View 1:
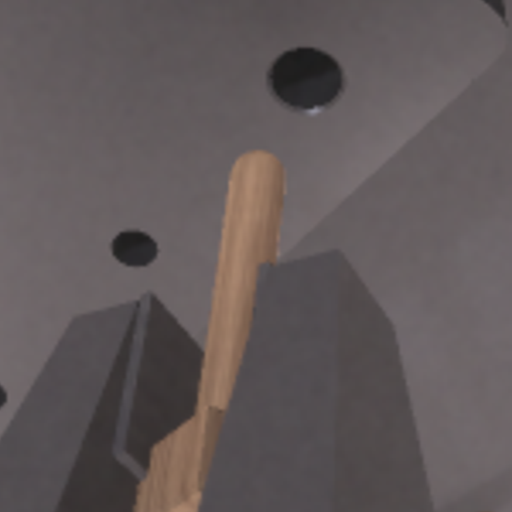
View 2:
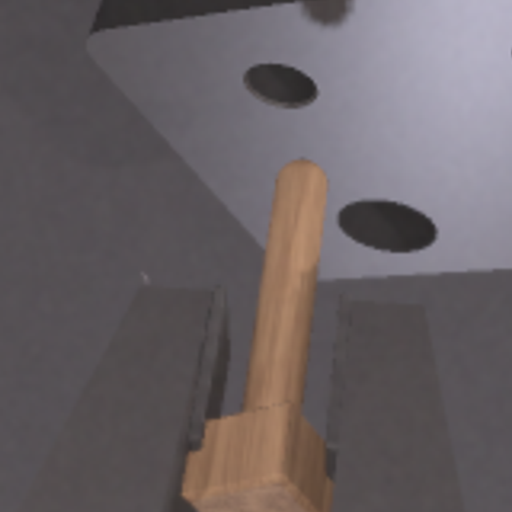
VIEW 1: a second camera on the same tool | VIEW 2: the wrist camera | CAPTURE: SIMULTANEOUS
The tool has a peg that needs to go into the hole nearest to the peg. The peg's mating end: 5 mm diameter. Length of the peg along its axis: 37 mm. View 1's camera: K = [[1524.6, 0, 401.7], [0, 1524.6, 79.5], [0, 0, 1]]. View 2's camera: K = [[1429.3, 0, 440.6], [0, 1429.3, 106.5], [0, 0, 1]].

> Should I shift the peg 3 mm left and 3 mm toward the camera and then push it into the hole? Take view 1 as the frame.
Not yet. That move goes the wrong way. Tilt the peg's tail end 13 degrees toward the camera, pivoting on its leading end. Shift the peg 3 mm right and 3 mm toward the camera. Then push it straight in.
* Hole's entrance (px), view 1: x=306, y=80
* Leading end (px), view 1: x=260, y=157
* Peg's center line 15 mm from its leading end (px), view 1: x=243, y=288
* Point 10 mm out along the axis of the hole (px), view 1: x=299, y=139
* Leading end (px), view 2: x=304, y=166
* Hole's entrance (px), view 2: x=280, y=86
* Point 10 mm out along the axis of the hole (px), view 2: x=258, y=169
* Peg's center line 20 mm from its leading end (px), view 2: x=281, y=335
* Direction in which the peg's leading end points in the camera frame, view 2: [0.03, -0.70, 0.71]
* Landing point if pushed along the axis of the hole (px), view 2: x=322, y=88
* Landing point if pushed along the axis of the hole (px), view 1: x=268, y=102

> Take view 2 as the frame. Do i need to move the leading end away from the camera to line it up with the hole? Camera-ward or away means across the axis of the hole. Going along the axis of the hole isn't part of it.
Yes

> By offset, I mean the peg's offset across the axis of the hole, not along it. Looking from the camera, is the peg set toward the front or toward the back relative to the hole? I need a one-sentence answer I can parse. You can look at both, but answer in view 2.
It is set toward the front.
